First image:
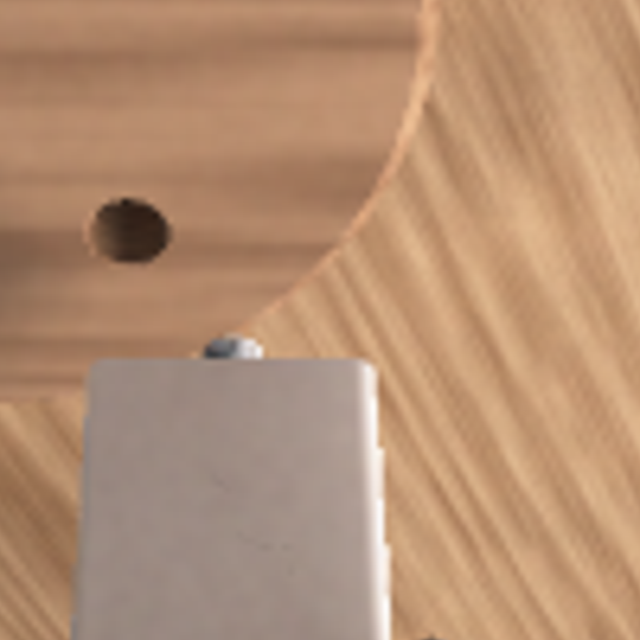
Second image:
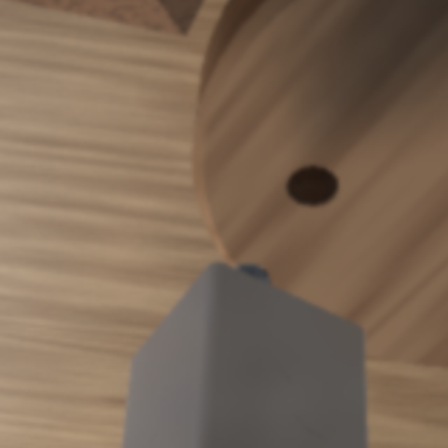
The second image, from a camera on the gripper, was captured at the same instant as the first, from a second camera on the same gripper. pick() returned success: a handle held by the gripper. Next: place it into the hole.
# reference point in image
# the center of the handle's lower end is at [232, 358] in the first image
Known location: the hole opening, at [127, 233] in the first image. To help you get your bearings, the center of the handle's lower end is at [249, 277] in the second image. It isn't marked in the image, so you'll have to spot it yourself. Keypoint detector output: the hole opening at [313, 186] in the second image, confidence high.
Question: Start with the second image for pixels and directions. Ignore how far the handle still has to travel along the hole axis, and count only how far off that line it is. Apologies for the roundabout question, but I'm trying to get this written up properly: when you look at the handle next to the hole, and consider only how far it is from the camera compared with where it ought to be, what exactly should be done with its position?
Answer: Move it closer to the camera

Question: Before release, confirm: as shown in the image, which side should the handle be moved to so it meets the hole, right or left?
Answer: Right

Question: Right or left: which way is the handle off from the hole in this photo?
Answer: It's off to the left.

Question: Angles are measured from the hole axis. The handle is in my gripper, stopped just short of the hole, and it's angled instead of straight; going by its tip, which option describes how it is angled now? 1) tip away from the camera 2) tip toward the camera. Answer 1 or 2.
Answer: 1

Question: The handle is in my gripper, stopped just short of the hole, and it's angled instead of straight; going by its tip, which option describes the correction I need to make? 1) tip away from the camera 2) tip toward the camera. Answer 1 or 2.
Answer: 2

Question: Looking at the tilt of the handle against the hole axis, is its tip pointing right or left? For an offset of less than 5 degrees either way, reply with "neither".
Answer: neither

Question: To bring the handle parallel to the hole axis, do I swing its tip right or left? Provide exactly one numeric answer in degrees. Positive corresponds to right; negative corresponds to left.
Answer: 0.3
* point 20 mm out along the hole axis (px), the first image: [125, 369]
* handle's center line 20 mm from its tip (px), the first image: [231, 514]
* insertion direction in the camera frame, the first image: [-0.07, -0.56, 0.83]
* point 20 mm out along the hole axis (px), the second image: [313, 284]
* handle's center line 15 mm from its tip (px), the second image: [245, 354]
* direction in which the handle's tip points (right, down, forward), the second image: [-0.01, -0.62, 0.78]
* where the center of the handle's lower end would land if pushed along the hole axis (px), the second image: [252, 213]
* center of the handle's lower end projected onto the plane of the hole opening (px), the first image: [227, 270]
